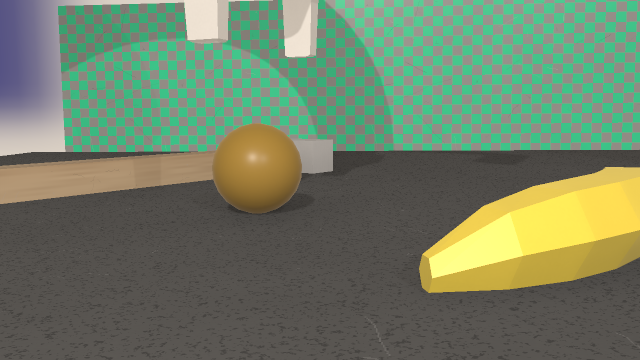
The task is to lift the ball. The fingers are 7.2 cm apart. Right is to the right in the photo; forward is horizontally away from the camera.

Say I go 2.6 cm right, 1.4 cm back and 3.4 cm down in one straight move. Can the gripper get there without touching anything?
Yes
